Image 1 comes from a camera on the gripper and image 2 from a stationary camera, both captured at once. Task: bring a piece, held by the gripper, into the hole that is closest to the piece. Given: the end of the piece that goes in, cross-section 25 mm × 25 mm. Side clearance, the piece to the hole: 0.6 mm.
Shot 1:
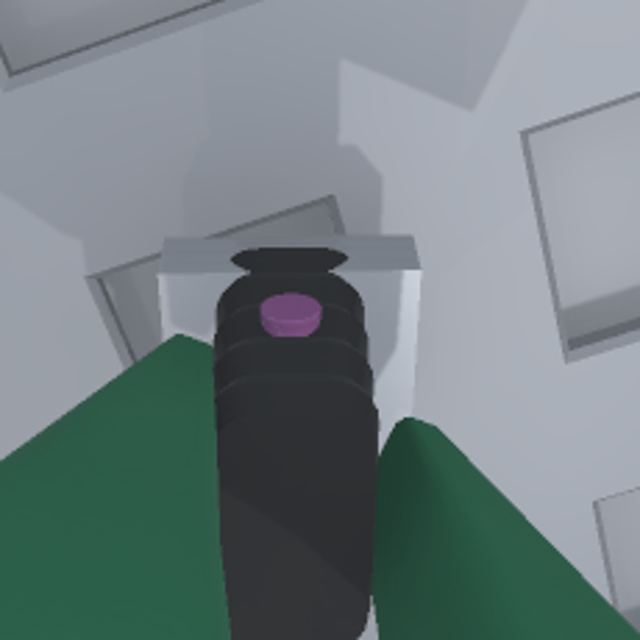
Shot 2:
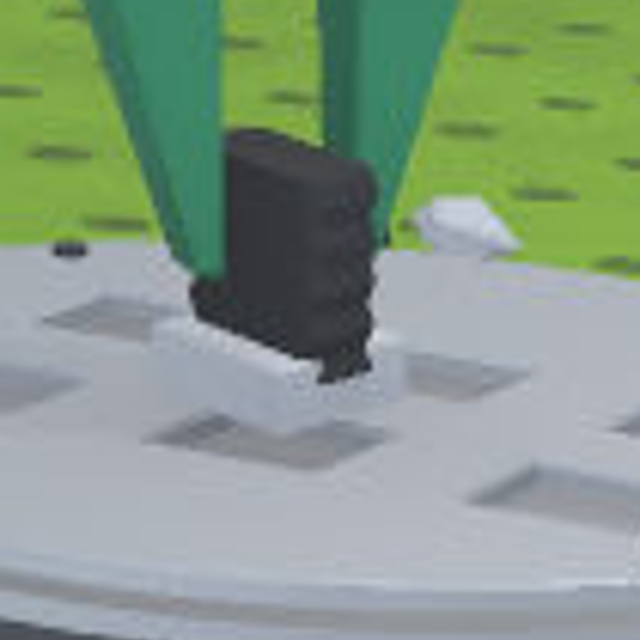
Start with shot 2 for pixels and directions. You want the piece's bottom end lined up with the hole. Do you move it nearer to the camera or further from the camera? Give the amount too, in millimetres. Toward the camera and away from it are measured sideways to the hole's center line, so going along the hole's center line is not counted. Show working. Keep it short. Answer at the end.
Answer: Shot 2: leading end at (278, 394), hole at (272, 435)
Shot 1: leading end at (289, 340), hole at (249, 350)
Let g be the gap along the axis, d the offset away from shot 2's camera, and s the offset to the right in shot 2
s ≈ 0.8 mm
In shot 2 it looks 5.7 mm out along the axis: 0.97 g + 0.26 d = 5.7
In shot 1 it looks 4.4 mm across the axis (right is positive): 0.77 d + 0.64 s = 4.4
Solving: g = 4.5 mm, d = 5.0 mm
Answer: Nearer, 5.0 mm
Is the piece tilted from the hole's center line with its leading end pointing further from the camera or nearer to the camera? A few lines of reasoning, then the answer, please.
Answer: If it were straight, the piece would be seen about 76° from end-on
It's seen about 70° from end-on
Its tail end leans 76 - 70 = 6° nearer to the camera, so its leading end points further from the camera
Answer: Further
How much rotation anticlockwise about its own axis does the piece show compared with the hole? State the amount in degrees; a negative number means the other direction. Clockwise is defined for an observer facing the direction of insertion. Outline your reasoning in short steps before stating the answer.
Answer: Across its leading end, its midline runs from (219, 371) to (339, 418)
Matched to the hole, that would run from (204, 376) to (353, 412)
So it's rolled about 17° clockwise
Answer: -17
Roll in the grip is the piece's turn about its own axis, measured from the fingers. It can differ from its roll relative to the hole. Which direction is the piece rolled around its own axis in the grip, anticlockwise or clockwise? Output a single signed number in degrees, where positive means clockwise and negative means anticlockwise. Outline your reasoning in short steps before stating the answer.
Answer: Across its leading end, its midline runs from (219, 371) to (339, 418)
Square in the fingers, that would run from (247, 366) to (310, 424)
So it's rolled about 24° anticlockwise
Answer: -24
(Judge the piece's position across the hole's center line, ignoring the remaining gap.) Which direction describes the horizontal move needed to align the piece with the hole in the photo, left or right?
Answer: Left
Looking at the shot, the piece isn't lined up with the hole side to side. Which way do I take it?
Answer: Left
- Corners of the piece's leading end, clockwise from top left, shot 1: (171, 238), (405, 235), (394, 431), (186, 434)
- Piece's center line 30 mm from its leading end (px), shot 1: (293, 508)
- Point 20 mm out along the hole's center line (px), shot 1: (260, 437)
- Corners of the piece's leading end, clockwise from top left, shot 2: (157, 388), (278, 354), (398, 400), (278, 437)
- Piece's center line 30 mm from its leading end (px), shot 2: (284, 187)
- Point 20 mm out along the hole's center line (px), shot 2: (276, 294)
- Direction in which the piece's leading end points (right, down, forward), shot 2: [-0.10, 0.86, 0.50]
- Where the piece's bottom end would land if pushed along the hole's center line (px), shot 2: (277, 426)
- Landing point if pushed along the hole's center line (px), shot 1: (286, 323)
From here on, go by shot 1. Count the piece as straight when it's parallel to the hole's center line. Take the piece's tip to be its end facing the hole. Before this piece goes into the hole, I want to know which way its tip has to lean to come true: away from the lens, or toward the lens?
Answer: Away from the lens
